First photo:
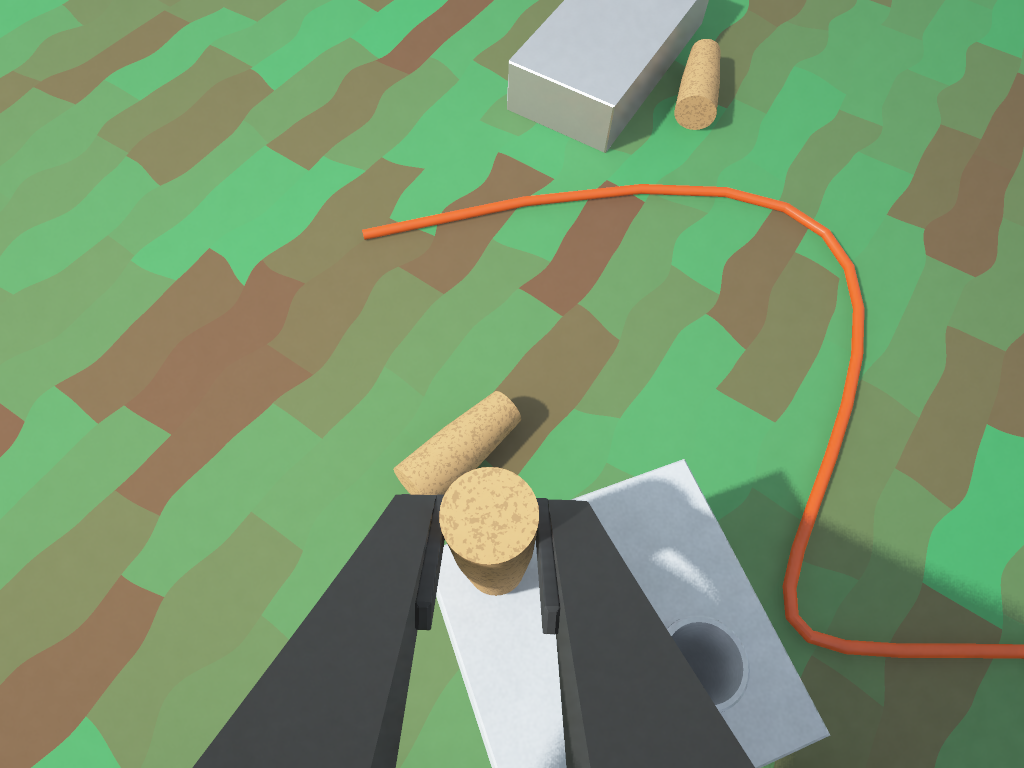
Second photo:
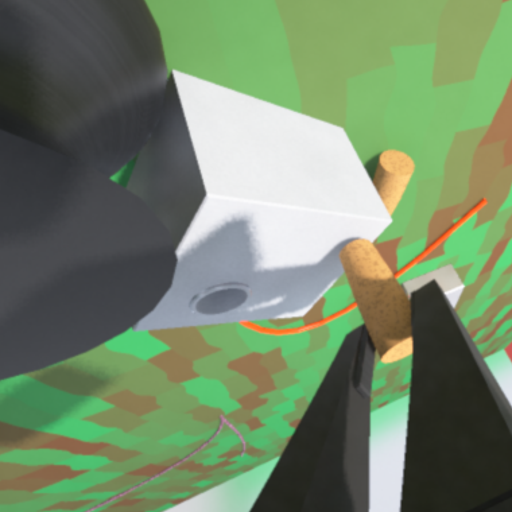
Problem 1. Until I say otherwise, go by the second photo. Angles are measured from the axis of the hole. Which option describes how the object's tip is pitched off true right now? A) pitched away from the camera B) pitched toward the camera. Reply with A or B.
A

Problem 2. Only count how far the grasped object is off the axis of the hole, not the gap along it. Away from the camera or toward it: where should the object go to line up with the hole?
Away from it

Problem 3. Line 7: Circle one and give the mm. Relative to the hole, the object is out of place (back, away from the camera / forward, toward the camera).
Forward, toward the camera, 5.6 mm

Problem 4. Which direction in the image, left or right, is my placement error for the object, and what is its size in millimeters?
Right, 40.3 mm

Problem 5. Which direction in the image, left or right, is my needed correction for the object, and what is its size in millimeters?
Left, 40.3 mm

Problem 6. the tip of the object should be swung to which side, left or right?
right

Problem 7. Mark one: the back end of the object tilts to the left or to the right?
right
